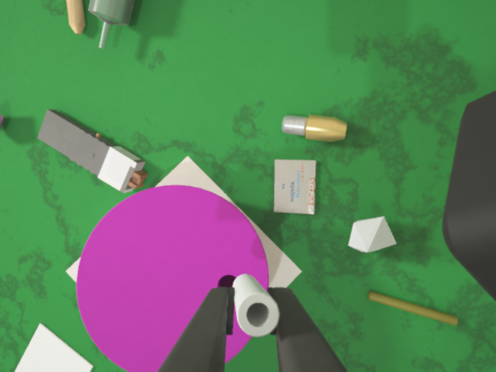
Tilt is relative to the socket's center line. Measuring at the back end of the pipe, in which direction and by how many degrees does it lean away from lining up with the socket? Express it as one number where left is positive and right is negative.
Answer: -2°

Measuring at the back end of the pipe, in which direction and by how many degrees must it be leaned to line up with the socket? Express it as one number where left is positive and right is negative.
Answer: +2°

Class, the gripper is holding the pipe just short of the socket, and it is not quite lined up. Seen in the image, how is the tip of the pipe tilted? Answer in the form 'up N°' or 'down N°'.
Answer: down 3°

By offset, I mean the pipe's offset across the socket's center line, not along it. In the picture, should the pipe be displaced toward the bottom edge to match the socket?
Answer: Yes

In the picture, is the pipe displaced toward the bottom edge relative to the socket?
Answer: No

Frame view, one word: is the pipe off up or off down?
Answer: up

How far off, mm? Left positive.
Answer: -7.9 mm
